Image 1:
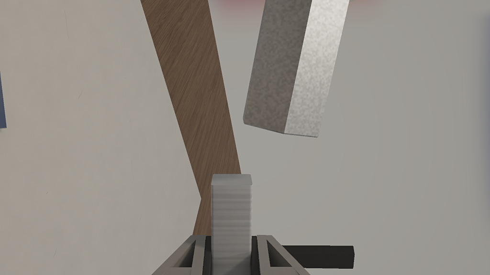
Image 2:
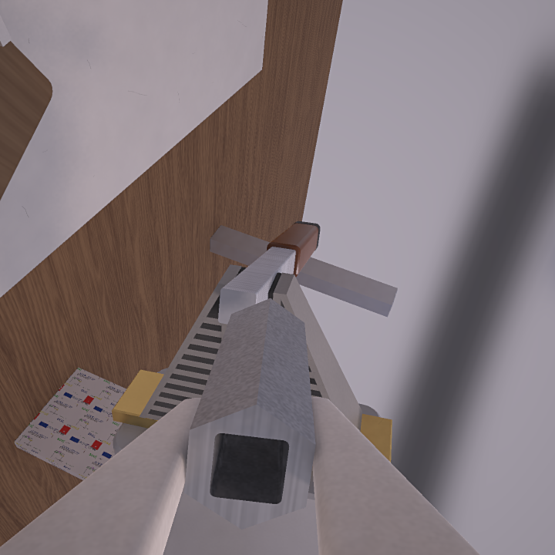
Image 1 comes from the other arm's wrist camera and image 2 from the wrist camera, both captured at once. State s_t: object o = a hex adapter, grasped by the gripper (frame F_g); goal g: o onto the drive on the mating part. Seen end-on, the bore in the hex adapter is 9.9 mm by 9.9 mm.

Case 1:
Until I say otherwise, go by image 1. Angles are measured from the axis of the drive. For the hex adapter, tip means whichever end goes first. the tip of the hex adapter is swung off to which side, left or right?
left
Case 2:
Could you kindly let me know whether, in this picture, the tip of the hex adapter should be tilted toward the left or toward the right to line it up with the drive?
The tip should be tilted toward the right.
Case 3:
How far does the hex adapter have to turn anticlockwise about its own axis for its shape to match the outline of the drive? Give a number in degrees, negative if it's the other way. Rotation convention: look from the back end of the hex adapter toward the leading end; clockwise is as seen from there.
1
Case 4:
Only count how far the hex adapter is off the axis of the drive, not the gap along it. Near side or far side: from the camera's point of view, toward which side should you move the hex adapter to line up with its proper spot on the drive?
Far side
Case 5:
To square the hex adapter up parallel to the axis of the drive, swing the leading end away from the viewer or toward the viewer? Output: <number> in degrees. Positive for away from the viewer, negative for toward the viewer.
1
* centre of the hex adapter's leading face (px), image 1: (278, 128)
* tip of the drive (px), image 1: (231, 179)
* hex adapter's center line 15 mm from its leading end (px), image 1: (291, 63)
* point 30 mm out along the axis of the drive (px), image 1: (232, 51)
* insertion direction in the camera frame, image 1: [-0.01, 0.98, 0.17]
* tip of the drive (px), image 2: (236, 308)
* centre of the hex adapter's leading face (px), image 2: (265, 337)
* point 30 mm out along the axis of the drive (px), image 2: (195, 352)
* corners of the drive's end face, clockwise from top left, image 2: (220, 287), (256, 293), (253, 328), (217, 322)
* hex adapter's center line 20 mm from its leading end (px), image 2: (260, 375)
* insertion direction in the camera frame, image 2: [0.20, -0.23, 0.95]
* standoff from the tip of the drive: 1.28 cm
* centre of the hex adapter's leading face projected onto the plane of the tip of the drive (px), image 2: (276, 320)
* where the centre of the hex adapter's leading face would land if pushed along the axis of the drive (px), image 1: (276, 181)
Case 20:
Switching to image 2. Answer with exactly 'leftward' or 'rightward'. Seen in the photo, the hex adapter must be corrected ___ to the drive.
leftward
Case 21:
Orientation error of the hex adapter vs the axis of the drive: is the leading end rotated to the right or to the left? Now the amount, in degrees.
left, 10°
